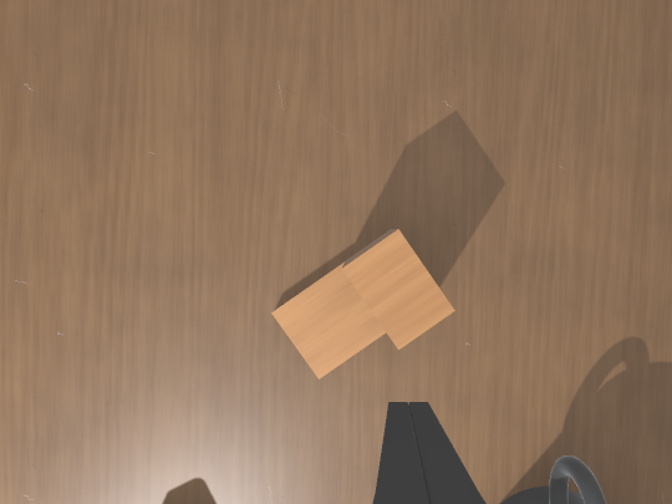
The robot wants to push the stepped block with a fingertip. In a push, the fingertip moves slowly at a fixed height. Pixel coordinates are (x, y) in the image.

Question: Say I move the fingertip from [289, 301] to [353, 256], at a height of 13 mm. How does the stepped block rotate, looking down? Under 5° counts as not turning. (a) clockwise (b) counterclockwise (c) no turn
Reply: a
